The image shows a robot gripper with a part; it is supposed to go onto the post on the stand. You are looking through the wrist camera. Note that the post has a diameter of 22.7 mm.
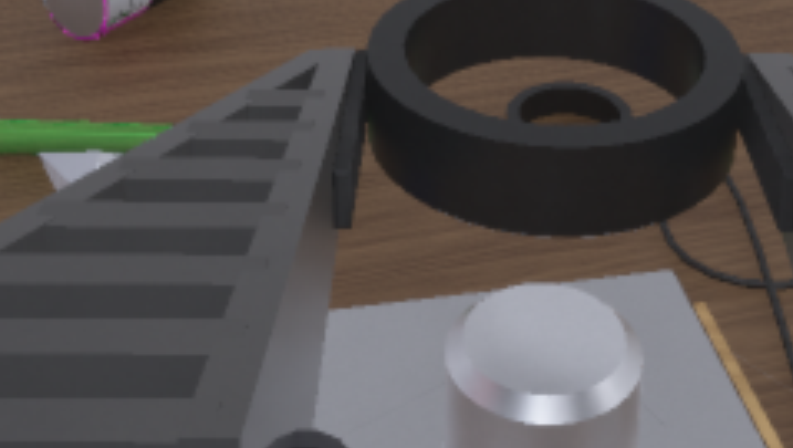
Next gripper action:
It's lined up and straight, so slide it straight on.
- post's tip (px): (544, 336)
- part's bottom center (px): (550, 127)
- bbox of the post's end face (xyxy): [462, 283, 625, 395]
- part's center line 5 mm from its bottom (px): (552, 86)
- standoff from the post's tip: 27.0 mm
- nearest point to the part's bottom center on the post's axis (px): (551, 128)
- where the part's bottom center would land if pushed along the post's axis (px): (543, 335)
